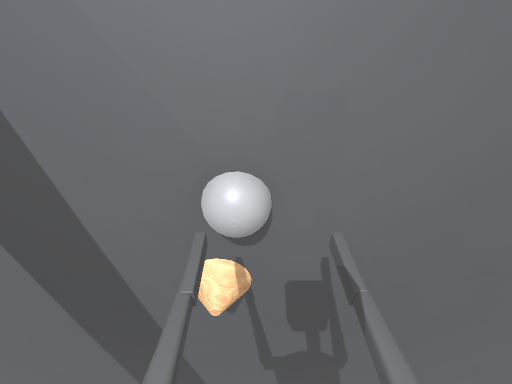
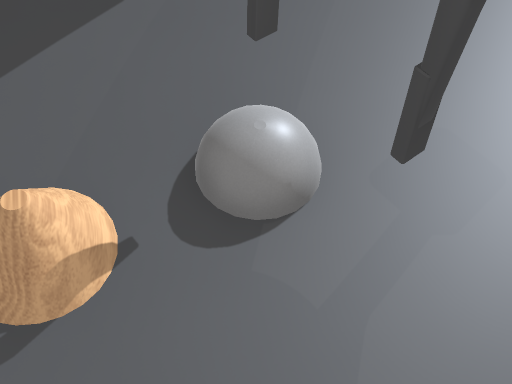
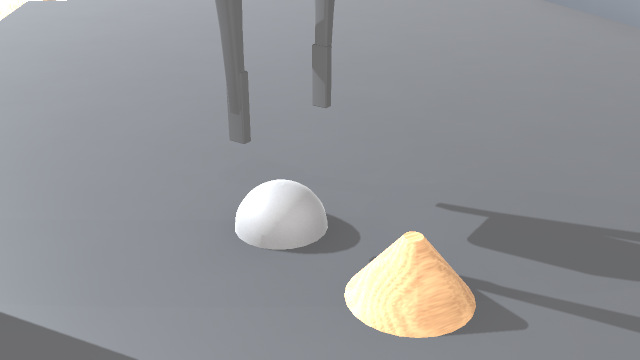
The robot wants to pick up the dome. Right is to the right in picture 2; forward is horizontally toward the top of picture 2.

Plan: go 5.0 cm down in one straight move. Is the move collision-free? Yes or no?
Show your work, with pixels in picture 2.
Path of the gripper's tip: [329, 88] to [315, 177]
Height above the table: 5.4 cm to 0.4 cm
After 3.4 cm, a finger hits the dome at [253, 105].
Answer: No
